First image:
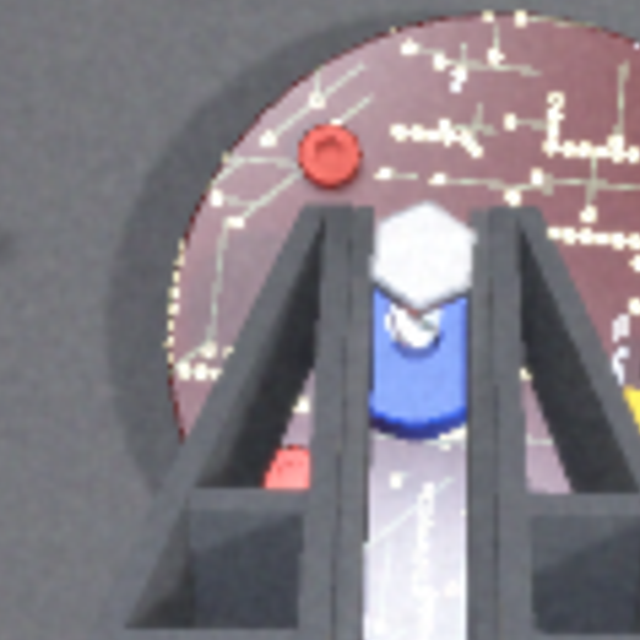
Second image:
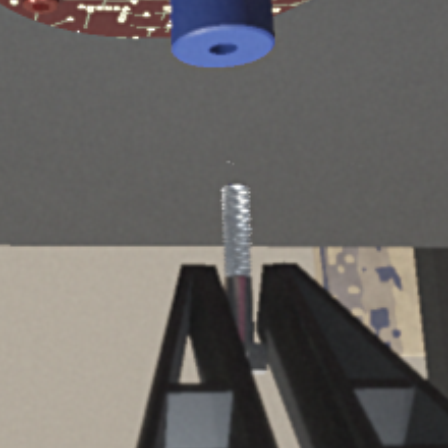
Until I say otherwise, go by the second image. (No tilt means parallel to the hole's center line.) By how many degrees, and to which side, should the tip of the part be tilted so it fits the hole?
2° to the left

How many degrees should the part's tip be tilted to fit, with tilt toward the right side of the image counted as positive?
-2°

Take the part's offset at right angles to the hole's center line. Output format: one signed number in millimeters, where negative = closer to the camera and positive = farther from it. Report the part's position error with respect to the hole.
-1.6

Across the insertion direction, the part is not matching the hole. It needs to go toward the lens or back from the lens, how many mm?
Back from the lens, 1.6 mm.

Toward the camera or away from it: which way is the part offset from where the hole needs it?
Toward
